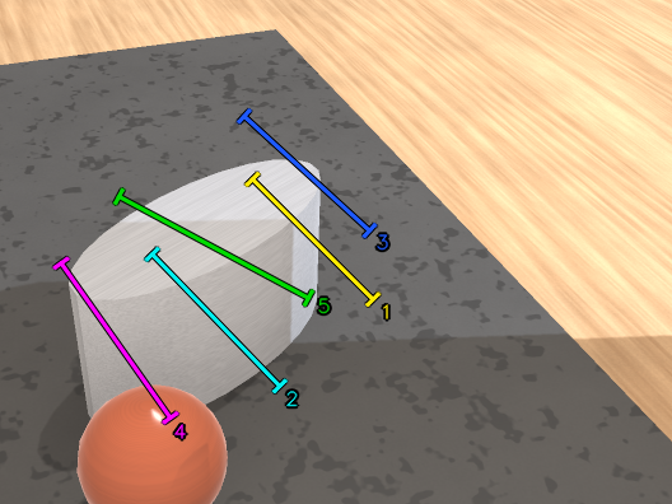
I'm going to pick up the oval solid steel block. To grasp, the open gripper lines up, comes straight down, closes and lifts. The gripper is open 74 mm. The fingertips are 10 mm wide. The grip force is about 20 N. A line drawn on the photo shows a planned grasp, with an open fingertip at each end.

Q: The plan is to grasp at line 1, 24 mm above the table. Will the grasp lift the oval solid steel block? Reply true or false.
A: false
